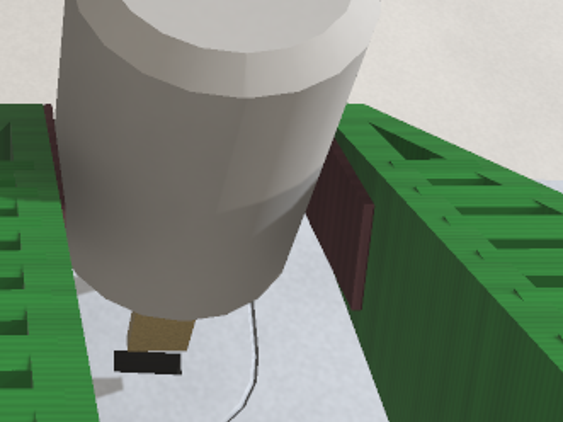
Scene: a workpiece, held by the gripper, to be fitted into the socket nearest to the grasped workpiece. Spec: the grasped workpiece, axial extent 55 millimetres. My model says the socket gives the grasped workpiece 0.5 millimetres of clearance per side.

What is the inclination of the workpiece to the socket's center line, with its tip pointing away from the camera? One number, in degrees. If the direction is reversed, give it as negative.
+2.5

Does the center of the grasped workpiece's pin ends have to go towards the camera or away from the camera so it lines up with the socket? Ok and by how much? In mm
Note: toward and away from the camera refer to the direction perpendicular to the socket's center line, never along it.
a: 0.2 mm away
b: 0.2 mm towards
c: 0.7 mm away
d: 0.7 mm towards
c

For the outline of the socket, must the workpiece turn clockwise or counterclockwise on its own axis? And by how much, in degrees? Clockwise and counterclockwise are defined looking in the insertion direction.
Clockwise, 4.1°

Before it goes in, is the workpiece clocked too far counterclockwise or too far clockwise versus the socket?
counterclockwise

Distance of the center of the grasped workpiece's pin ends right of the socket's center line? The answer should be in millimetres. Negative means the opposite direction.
+0.2

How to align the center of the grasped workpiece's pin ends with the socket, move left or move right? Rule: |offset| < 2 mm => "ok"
ok

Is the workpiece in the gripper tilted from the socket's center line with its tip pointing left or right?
Left

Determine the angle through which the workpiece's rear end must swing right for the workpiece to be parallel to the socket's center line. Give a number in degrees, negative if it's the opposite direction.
-2.4
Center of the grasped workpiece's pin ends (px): (150, 291)
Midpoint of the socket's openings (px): (146, 310)
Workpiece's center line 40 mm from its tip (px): (200, 67)
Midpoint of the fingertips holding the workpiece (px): (175, 150)
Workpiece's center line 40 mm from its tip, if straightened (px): (182, 49)
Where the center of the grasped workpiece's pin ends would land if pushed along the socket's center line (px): (147, 316)
